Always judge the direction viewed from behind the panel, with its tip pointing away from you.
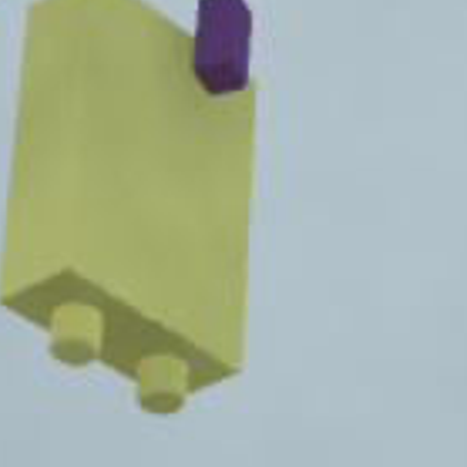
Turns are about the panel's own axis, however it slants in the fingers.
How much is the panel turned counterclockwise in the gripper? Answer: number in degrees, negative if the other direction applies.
-20
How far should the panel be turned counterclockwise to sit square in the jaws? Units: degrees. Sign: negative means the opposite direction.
20
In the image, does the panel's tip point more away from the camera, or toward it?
Toward
